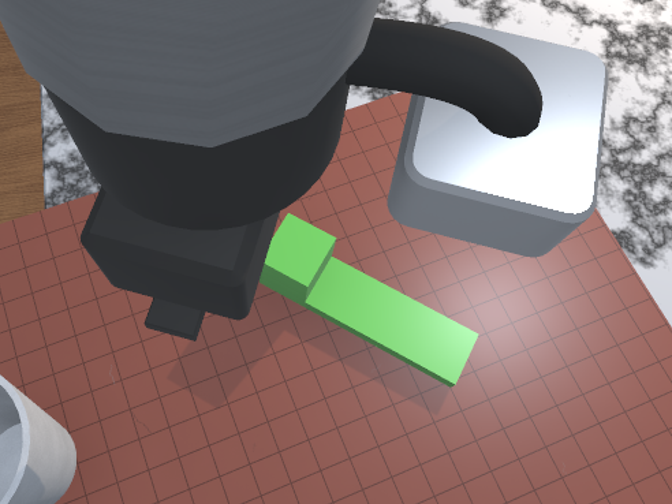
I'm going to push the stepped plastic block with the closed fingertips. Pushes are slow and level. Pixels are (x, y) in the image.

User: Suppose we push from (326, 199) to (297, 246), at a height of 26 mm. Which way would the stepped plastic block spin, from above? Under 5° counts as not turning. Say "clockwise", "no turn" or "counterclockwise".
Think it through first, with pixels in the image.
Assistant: In the image, it goes mostly down.
The center of mass is at (338, 287). Projected to the push's height, it's at (340, 281).
The push's line passes left of the center of mass.
Pushing down, left of the center of mass, turns it counterclockwise.
Answer: counterclockwise
